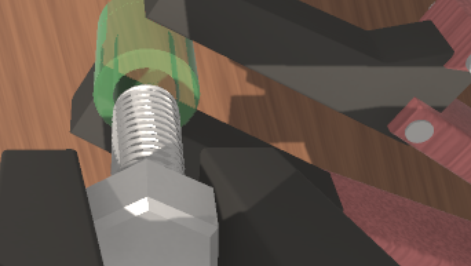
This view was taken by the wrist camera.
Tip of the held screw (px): (145, 110)
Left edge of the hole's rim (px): (113, 97)
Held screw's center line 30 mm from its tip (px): (149, 249)
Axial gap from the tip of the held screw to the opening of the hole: 10.3 mm
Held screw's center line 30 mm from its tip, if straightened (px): (151, 249)
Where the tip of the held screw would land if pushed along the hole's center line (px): (144, 75)
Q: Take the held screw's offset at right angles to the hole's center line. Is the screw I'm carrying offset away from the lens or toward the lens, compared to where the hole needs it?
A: It's offset toward the lens.
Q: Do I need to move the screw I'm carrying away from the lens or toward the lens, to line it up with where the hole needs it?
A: I need to move it away from the lens.
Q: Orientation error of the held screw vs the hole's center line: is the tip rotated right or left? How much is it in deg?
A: Right, 0.4 degrees
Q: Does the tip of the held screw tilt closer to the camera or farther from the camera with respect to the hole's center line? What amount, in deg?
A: Farther, 0.1 degrees
